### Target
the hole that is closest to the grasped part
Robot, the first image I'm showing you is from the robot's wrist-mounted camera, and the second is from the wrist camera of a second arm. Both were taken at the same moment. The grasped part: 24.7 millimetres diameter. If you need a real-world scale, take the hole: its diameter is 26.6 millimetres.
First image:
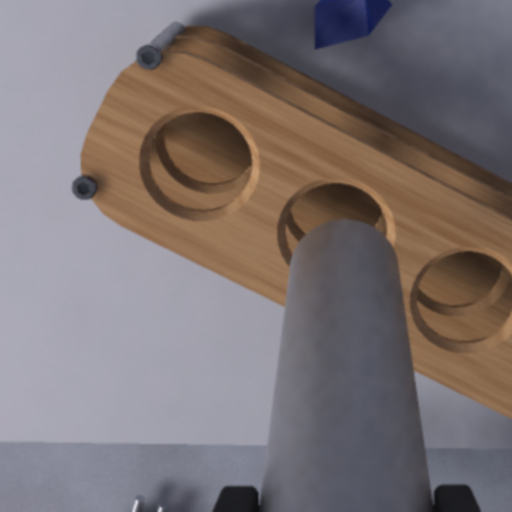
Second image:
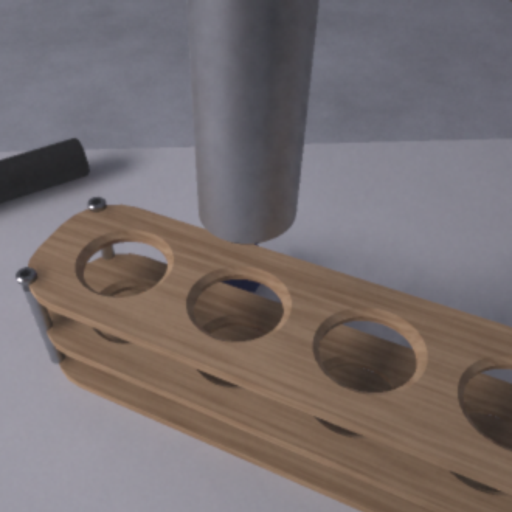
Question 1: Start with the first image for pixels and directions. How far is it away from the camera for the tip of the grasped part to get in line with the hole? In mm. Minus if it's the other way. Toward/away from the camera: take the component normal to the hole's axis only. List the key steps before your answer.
The first image: tip at (344, 266), hole at (336, 234)
The second image: tip at (247, 217), hole at (238, 302)
Let g be the gap along the axis, d the offset away from the first image's camera, and s the offset to the right in the first image
s ≈ 2.0 mm
In the first image it looks 7.4 mm out along the axis: 0.37 g + 0.93 d - 0.01 s = 7.4
In the second image it looks 21.5 mm out along the axis: 0.69 g - 0.72 d + 0.03 s = 21.5
Solving: g = 27.8 mm, d = -3.1 mm
=> +3.1
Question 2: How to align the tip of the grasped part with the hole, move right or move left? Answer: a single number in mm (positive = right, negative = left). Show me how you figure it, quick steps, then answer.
Tip at (344, 266), hole at (336, 234)
Gap along the axis ≈ 27.8 mm
Pushed straight in, it lands at (344, 222)
Its miss has a component of 7.9 px right
Scale that way ≈ 3.88 px/mm
Offset = 7.9 / 3.88 = 2.0 mm
=> -2.0
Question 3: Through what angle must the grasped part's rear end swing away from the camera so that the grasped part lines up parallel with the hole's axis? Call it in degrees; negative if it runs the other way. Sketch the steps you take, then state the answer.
If it were straight, the grasped part would be seen about 24° from end-on
It's seen about 24° from end-on
Its rear end leans 24 - 24 = 0°
=> 0
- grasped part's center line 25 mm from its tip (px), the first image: (344, 317)
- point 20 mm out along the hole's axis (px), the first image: (335, 265)
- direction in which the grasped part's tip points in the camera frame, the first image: [0.00, -0.25, 0.97]
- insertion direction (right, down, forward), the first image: [0.00, -0.25, 0.97]
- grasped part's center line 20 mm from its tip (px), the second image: (248, 145)
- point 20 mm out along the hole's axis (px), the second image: (239, 249)
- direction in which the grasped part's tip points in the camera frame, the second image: [0.03, 0.59, 0.81]
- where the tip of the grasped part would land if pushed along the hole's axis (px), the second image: (245, 294)
